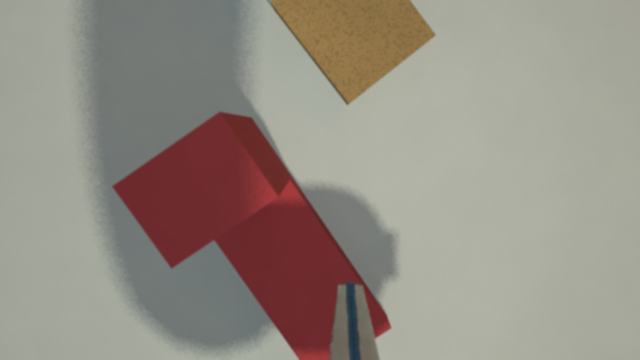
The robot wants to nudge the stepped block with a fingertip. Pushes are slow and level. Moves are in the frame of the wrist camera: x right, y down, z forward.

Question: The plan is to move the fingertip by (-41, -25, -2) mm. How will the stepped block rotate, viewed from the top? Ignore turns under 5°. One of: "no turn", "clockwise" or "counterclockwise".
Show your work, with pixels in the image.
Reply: The push goes from (349, 295) to (216, 217).
In the image, it goes mostly left.
The center of mass is at (251, 218). Projected to the push's height, it's at (241, 230).
The push's line passes through the center of mass.
Pushing left, through the center of mass, slides it with almost no turn.
Answer: no turn
